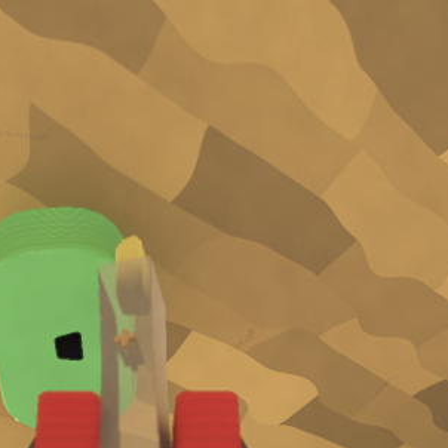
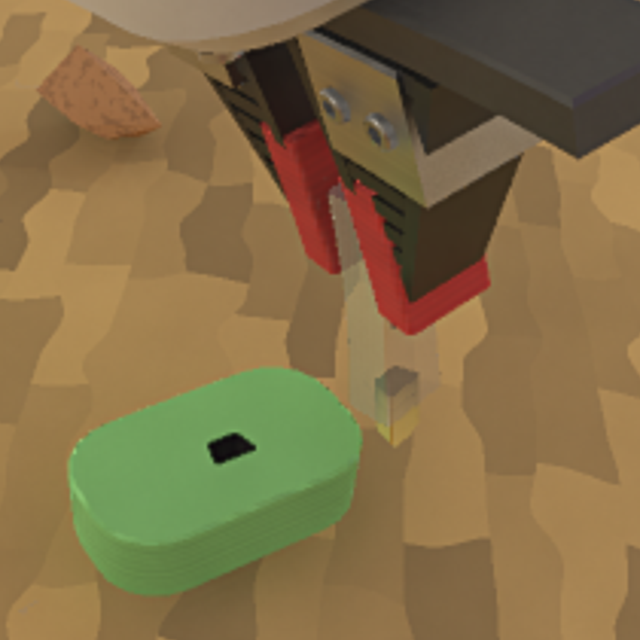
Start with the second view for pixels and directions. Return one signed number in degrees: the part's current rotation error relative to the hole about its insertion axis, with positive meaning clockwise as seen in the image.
-13

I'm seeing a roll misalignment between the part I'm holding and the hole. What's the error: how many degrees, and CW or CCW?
13° CCW

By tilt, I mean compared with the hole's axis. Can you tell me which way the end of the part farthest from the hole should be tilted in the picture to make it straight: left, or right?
Right

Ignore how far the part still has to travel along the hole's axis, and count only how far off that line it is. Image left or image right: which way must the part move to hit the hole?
Image left

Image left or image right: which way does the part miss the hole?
Image right

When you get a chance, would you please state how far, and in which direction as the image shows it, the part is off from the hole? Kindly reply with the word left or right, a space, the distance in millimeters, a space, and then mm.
right 26.8 mm

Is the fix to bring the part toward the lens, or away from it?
Toward the lens, 5.3 mm.

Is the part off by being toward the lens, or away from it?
Away from the lens, 5.3 mm.

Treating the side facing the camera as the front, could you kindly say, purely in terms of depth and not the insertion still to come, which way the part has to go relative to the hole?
Toward the front
